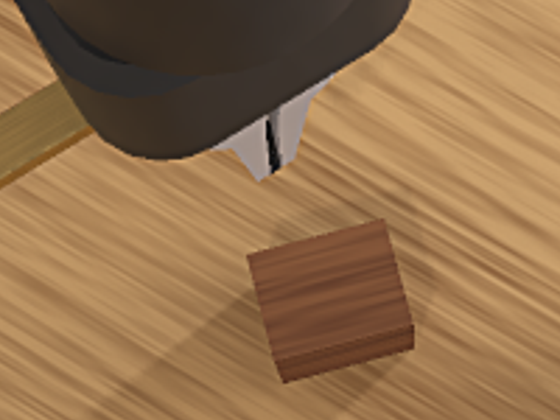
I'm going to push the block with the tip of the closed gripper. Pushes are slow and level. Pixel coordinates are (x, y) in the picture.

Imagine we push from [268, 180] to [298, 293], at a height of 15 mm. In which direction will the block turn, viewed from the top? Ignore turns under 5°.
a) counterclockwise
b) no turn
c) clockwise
a
